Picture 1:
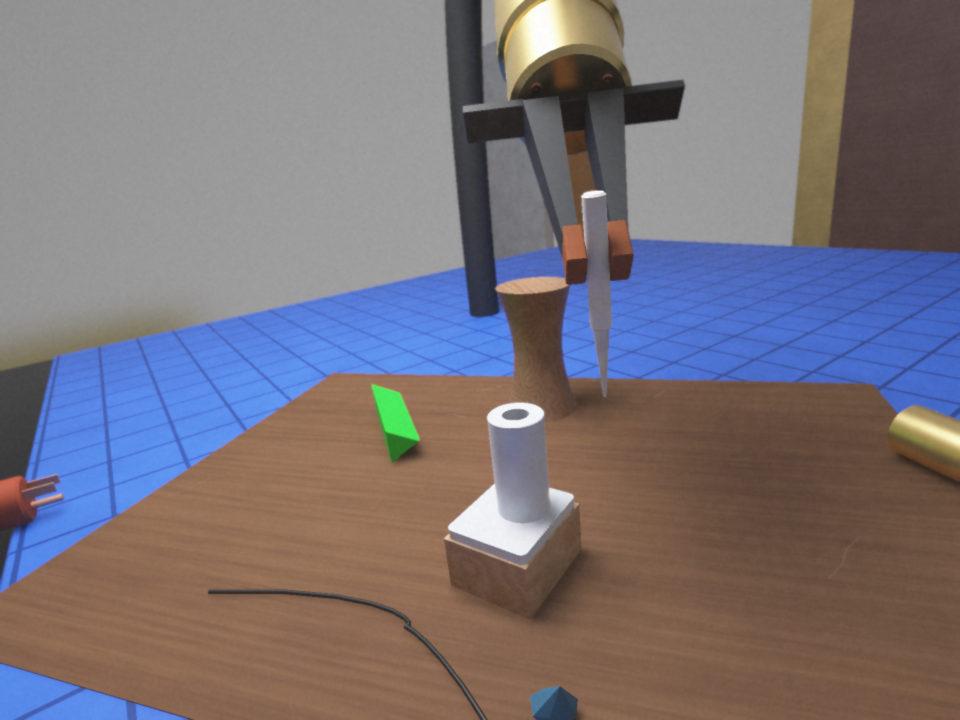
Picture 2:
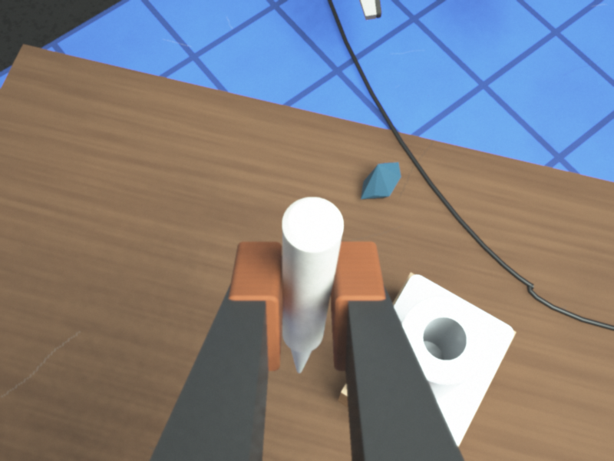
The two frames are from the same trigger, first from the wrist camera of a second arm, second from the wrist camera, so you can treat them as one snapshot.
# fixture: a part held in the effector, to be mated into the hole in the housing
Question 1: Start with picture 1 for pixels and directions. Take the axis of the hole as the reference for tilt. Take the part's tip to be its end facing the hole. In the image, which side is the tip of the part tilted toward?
Right

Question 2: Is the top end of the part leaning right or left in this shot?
Left.

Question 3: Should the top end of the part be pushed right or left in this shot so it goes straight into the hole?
Right.

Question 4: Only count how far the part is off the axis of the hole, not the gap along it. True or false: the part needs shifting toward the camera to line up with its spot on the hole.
True

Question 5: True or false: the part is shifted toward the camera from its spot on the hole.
False

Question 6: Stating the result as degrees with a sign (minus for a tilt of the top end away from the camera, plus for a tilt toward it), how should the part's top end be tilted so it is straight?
-5°

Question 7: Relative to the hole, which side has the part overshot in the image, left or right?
Right

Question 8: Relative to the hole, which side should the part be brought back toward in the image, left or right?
Left

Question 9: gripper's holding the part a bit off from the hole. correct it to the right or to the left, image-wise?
to the left
